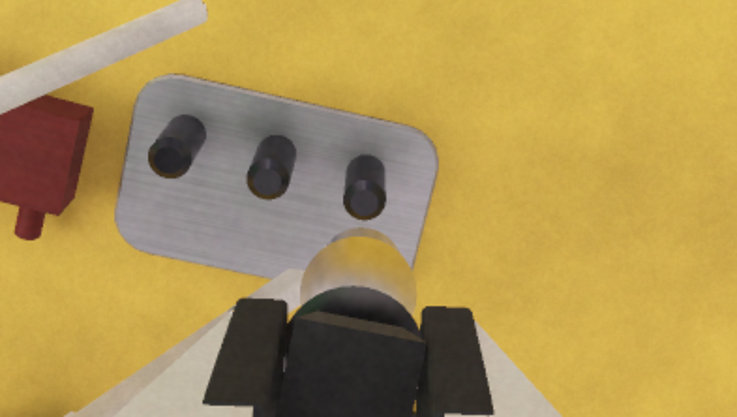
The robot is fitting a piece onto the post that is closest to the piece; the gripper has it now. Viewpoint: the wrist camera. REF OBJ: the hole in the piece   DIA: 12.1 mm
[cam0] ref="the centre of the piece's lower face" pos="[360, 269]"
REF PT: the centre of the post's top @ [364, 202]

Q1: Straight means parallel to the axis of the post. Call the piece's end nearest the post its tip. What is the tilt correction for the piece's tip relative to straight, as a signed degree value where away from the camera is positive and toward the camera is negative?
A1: -11°
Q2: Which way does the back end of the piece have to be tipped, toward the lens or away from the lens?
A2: Away from the lens
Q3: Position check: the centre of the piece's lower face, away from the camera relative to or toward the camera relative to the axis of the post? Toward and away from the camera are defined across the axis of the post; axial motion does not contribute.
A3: Toward
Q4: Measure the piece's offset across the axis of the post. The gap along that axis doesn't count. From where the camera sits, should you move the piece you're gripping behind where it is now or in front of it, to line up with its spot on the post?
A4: Behind
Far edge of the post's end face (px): [363, 215]
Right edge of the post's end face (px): [378, 203]
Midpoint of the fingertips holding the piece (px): [352, 352]
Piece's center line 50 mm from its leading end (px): [354, 337]
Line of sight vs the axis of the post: 20°
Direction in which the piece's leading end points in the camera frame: [-0.04, -0.06, 1.00]
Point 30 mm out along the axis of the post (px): [362, 247]
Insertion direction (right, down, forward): [-0.04, -0.25, 0.97]
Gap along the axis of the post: 46.2 mm
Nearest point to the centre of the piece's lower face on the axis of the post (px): [360, 276]
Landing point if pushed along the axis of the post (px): [364, 197]
